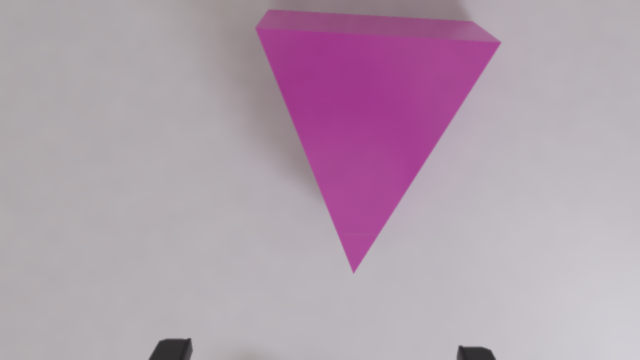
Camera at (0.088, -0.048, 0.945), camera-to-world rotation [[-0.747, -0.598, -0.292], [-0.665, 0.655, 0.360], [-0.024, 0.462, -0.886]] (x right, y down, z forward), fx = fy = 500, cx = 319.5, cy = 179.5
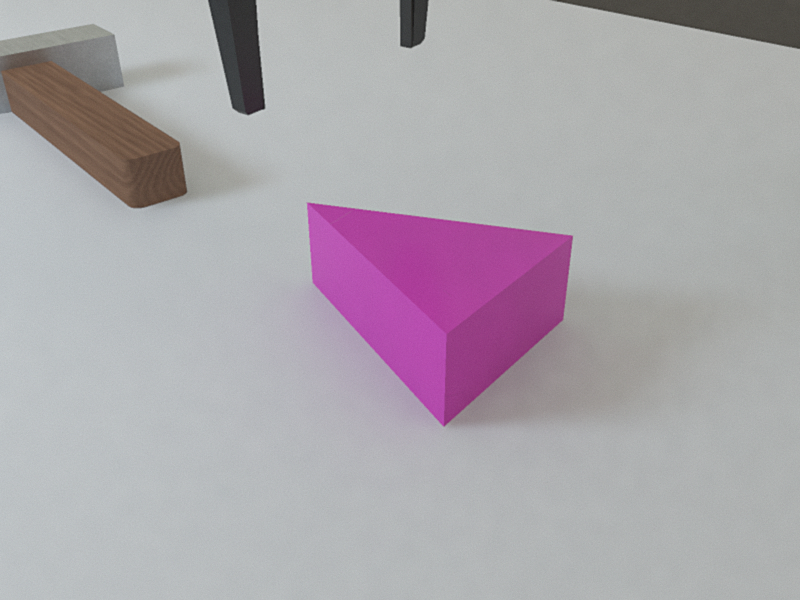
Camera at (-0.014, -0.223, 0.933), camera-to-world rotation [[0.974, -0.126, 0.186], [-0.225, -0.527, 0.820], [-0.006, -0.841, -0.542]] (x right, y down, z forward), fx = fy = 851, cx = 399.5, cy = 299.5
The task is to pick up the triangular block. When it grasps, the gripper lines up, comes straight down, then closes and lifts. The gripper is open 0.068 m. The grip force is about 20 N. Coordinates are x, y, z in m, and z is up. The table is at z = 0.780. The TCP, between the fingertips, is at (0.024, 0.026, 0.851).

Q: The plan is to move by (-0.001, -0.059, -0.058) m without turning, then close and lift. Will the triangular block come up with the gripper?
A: No.

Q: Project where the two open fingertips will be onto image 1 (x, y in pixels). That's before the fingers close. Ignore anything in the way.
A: (346, 110) and (561, 114)

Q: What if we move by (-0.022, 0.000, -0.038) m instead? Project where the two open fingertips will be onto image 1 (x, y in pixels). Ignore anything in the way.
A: (273, 292) and (476, 297)
